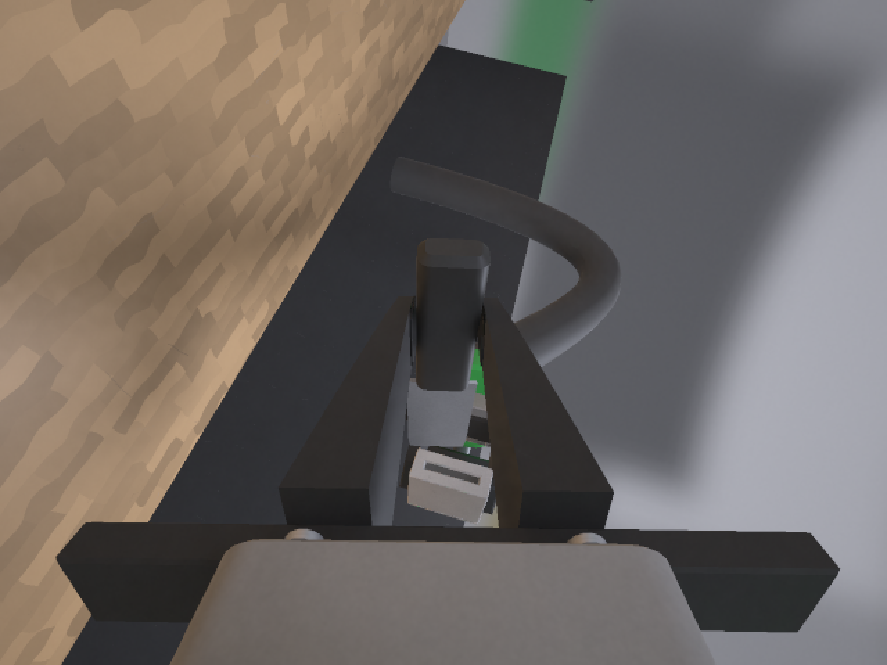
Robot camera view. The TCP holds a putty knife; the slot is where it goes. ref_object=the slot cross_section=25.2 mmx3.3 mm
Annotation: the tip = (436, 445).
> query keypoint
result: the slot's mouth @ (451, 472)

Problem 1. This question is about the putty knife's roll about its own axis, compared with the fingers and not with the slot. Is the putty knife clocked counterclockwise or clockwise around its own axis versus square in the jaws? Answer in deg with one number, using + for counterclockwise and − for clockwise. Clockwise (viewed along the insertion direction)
1
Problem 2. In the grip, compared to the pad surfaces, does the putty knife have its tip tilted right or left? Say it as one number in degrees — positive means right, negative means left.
-3
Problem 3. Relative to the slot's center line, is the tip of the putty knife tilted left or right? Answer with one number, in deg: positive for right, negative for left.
1
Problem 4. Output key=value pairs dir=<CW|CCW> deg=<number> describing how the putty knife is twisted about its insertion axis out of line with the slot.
dir=CCW deg=15
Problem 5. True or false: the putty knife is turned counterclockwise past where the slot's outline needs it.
True
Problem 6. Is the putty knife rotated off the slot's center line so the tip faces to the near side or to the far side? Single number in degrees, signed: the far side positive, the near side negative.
3
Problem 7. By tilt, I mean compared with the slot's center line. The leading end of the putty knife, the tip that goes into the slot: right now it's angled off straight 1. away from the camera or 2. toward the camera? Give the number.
1
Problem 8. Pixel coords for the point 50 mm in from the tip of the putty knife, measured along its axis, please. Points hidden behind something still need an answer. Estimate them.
(442, 378)
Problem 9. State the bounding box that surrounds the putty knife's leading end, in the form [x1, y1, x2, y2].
[410, 443, 462, 447]
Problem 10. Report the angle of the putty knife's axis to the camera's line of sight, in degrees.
26°
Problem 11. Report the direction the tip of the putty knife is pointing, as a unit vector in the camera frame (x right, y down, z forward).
[-0.05, 0.65, 0.76]
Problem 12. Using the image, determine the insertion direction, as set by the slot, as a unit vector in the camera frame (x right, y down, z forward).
[-0.08, 0.68, 0.73]
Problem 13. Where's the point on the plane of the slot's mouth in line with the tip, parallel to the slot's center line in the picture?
(433, 468)
